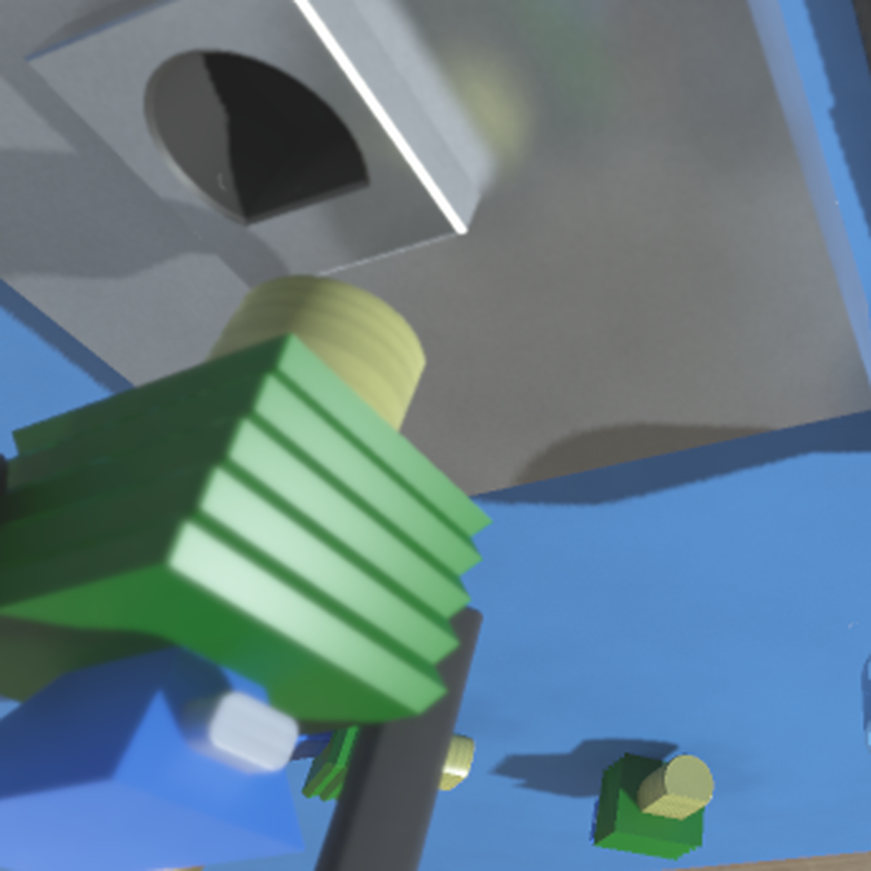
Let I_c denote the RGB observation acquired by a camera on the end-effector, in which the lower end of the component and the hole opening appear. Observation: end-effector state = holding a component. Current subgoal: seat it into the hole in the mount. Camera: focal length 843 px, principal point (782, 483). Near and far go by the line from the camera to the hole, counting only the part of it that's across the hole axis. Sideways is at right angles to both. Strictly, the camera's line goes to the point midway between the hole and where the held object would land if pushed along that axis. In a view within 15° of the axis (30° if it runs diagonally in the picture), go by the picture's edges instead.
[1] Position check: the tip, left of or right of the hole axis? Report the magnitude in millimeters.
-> Right, 15 mm

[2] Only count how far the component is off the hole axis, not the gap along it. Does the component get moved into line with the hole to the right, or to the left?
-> left

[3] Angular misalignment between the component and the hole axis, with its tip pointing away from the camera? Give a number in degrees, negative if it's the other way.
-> 0

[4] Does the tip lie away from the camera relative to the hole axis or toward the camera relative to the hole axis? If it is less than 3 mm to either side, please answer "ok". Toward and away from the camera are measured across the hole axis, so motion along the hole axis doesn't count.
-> Away

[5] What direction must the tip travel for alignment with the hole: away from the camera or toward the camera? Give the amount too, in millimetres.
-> Toward, 8 mm

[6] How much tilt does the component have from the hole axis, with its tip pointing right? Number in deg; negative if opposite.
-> 0

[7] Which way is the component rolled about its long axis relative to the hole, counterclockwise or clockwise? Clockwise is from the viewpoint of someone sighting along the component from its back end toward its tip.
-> Counterclockwise

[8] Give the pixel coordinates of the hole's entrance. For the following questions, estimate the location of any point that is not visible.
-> (261, 153)

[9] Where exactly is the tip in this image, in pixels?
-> (337, 341)

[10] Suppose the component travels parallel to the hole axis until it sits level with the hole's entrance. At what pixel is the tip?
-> (368, 280)

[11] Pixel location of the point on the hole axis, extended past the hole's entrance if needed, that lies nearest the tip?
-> (216, 213)
